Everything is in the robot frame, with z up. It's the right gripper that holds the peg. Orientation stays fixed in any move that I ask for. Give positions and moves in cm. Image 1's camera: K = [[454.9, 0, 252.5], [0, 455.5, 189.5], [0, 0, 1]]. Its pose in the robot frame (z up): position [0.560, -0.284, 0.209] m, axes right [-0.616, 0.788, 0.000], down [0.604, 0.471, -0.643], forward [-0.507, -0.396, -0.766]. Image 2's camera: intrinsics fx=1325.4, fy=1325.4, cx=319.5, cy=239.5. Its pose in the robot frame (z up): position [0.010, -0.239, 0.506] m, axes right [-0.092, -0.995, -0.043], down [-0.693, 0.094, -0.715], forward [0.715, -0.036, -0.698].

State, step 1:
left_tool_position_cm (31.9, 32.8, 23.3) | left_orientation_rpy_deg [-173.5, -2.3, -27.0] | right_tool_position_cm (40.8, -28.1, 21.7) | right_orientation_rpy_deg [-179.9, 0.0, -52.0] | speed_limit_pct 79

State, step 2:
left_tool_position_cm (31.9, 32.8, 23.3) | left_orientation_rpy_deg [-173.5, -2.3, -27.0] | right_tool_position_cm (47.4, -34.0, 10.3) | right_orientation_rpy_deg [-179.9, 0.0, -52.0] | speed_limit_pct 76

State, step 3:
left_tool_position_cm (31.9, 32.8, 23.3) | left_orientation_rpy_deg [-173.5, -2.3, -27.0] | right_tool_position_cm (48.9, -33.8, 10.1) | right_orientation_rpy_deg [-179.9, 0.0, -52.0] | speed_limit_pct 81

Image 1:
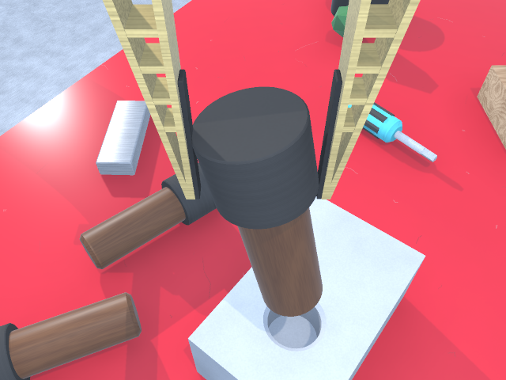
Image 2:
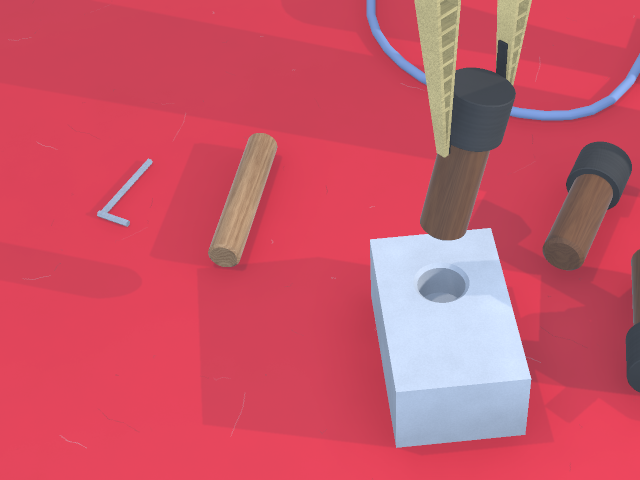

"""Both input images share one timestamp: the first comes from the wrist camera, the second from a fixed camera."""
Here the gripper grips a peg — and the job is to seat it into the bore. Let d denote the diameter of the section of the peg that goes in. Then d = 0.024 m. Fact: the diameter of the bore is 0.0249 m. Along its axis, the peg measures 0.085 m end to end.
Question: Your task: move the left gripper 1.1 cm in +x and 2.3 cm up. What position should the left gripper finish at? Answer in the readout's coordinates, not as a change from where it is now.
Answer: (33.0, 32.8, 25.6)
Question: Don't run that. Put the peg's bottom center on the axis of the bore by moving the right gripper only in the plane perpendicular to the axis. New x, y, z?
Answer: (48.4, -33.7, 10.1)
